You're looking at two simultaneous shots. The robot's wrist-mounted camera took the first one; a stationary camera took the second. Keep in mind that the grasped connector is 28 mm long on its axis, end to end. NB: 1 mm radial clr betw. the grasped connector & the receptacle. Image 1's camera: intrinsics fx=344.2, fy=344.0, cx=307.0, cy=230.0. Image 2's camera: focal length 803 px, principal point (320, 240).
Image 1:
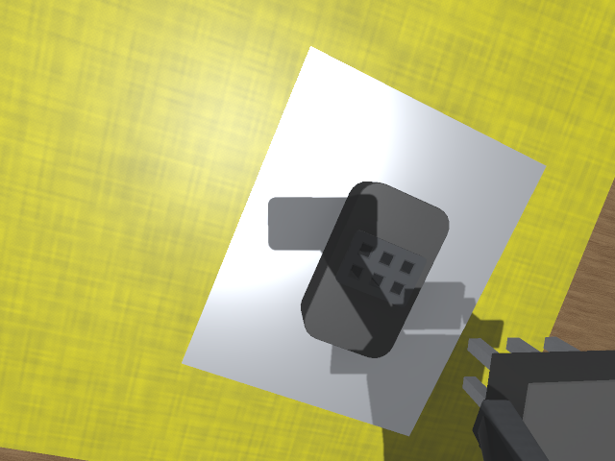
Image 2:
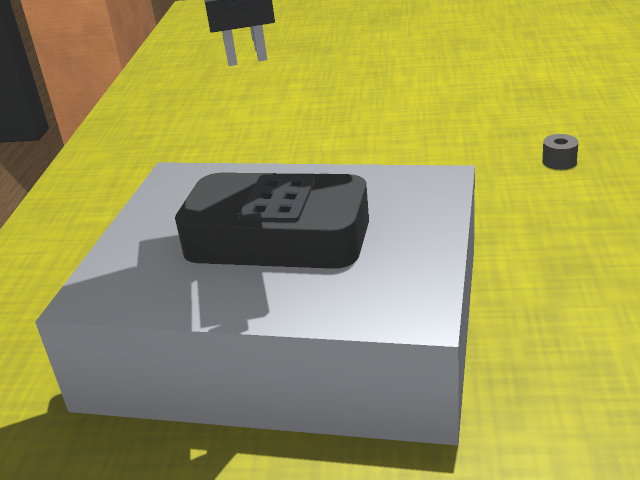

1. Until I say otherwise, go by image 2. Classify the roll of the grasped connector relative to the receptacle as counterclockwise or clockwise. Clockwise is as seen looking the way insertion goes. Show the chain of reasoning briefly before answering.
Across its leading end, its midline runs from (226, 54) to (263, 48)
Matched to the receptacle, that would run from (227, 51) to (263, 51)
So it's rolled about 21° counterclockwise
Final answer: counterclockwise
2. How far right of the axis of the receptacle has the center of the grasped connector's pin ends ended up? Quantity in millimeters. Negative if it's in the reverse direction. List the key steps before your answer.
Leading end at (245, 51), receptacle at (278, 195)
Gap along the axis ≈ 77.0 mm
Pushed straight in, it lands at (269, 211)
Its miss has a component of 10.8 px left
Scale that way ≈ 2.13 px/mm
Offset = 10.8 / 2.13 = 5.1 mm
Final answer: -5.1
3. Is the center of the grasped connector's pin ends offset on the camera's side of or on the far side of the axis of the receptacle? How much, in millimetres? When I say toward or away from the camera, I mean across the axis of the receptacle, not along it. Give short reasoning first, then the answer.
Image 2: leading end at (245, 51), receptacle at (278, 195)
Image 1: leading end at (509, 362), receptacle at (382, 270)
Let g be the gap along the axis, d the offset away from image 2's camera, and s the offset to the right in image 2
s ≈ -5.1 mm
In image 2 it looks 60.2 mm out along the axis: 0.87 g + 0.49 d = 60.2
In image 1 it looks 44.8 mm out along the axis: 0.41 g - 0.73 d - 0.54 s = 44.8
Solving: g = 77.2 mm, d = -14.2 mm
Final answer: camera's side, 14.2 mm
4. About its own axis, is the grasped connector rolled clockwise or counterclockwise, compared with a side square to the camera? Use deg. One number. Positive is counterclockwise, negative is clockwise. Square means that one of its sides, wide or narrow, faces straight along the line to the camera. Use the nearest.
2
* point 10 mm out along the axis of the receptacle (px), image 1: (388, 275)
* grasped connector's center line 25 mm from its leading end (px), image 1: (586, 423)
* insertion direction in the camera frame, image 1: [-0.11, -0.17, 0.98]
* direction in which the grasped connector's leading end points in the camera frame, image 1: [-0.12, -0.17, 0.98]
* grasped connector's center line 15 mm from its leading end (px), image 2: (239, 15)
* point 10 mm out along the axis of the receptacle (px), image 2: (275, 176)
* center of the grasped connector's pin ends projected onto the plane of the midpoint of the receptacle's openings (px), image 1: (407, 280)
